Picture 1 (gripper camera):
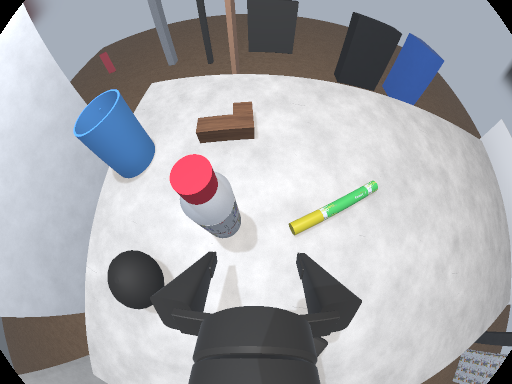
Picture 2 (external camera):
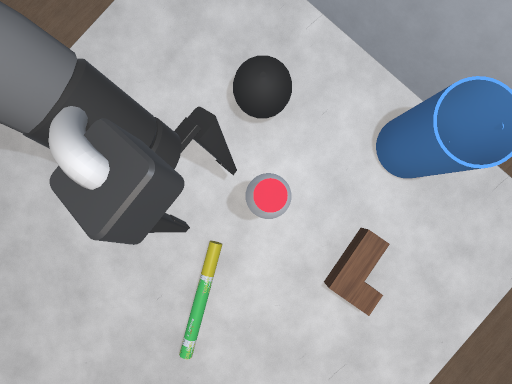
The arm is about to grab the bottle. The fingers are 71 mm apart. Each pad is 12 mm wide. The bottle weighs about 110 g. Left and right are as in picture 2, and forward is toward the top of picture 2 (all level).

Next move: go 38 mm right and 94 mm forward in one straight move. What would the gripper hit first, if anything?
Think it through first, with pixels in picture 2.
Path of the gripper's tip: [209, 199] to [245, 111]
Height above the table: 53 mm to 53 mm
After 69 mm, a finger hits the ball at [254, 104].
Answer: The ball
